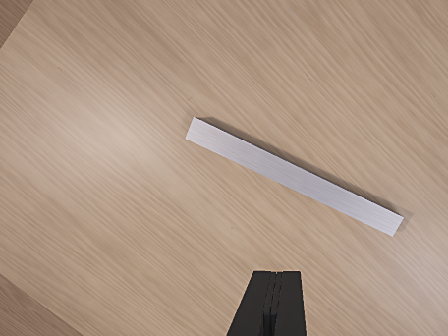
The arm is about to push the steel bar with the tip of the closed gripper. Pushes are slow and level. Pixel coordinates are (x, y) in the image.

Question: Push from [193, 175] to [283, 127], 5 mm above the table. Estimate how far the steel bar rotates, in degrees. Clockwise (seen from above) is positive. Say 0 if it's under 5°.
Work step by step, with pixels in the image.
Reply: In the image, it goes mostly right.
The center of mass is at [297, 177].
The push's line passes above the center of mass.
Pushing right, above the center of mass, turns it clockwise.
Answer: 32
